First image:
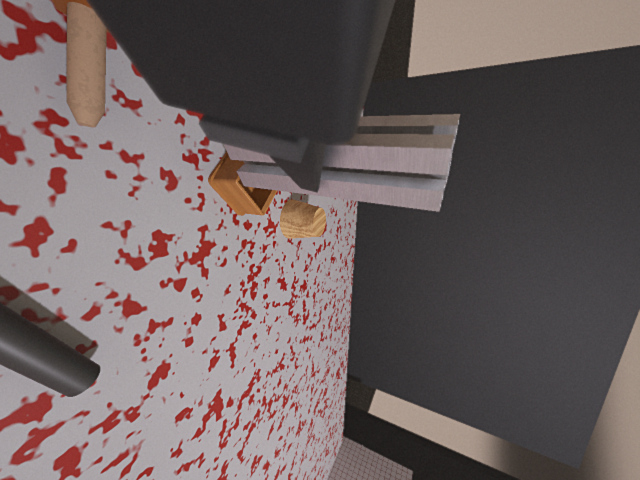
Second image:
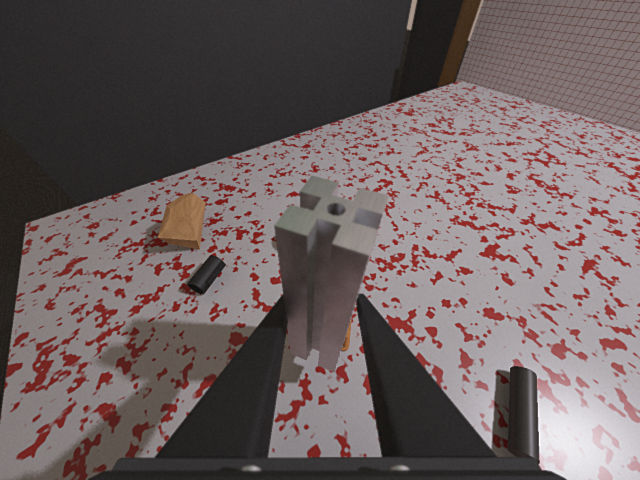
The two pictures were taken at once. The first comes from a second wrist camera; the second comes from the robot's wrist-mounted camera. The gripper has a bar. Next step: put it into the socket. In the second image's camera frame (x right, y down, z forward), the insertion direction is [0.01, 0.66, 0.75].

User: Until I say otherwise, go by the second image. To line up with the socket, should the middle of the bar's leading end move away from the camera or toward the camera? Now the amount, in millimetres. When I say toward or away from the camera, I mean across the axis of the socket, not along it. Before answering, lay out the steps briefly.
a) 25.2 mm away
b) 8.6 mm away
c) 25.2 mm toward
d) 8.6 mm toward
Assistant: The second image: tip at (320, 340), socket at (325, 309)
The first image: tip at (248, 152), socket at (262, 180)
Let g be the gap along the axis, d the offset away from the second image's camera, and s the offset to the right in the second image
s ≈ -4.0 mm
In the second image it looks -20.8 mm out along the axis: 0.44 g + 0.9 d + 0.02 s = -20.8
In the first image it looks -8.5 mm out along the axis: 0.77 g + 0.53 d - 0.35 s = -8.5
Solving: g = 4.5 mm, d = -25.2 mm
Answer: a
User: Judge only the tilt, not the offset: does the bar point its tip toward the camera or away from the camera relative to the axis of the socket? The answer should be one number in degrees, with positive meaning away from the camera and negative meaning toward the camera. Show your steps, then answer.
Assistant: If it were straight, the bar would be seen about 19° from end-on
It's seen about 21° from end-on
Its back end leans 21 - 19 = 2° away from the camera, so its tip points toward the camera
Answer: -2
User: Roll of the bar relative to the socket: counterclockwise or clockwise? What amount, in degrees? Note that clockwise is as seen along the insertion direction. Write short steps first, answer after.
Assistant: Across its tip, its midline runs from (300, 332) to (341, 349)
Matched to the socket, that would run from (298, 337) to (342, 344)
So it's rolled about 12° clockwise
Answer: 12 degrees clockwise
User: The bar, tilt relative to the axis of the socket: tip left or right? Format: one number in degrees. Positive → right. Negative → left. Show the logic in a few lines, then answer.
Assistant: Tip at (320, 340)
50 mm back along its center line: (324, 305)
If it were straight, that would be at (319, 307)
The difference has a component of 5.4 px right
At about 1.89 px/mm, that's 5.4 / 1.89 = 2.9 mm
Its back end leans asin(2.9 / 50) = 3° that way, so its tip points left
Answer: -3
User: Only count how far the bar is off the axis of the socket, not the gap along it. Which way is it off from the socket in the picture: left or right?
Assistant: Left
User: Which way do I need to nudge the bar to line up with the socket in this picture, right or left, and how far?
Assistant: Right, 4.0 mm
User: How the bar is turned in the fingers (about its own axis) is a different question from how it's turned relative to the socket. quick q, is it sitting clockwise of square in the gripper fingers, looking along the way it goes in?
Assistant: yes
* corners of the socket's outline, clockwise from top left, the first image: (261, 149), (279, 180), (263, 210), (240, 181)
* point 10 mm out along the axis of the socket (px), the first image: (273, 181)
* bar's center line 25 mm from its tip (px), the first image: (280, 154)
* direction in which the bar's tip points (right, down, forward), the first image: [-0.88, -0.19, 0.43]
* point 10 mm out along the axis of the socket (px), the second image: (325, 303)
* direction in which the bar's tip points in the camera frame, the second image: [-0.04, 0.67, 0.74]
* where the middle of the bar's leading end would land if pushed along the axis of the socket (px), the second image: (320, 343)
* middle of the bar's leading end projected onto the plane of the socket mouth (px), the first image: (243, 153)
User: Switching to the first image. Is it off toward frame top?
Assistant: Yes
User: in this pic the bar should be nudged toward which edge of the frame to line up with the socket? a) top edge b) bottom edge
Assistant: b
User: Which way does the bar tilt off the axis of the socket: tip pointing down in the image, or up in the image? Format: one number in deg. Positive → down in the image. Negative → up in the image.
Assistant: -3
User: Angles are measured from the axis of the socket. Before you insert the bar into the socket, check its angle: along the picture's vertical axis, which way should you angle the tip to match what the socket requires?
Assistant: Down
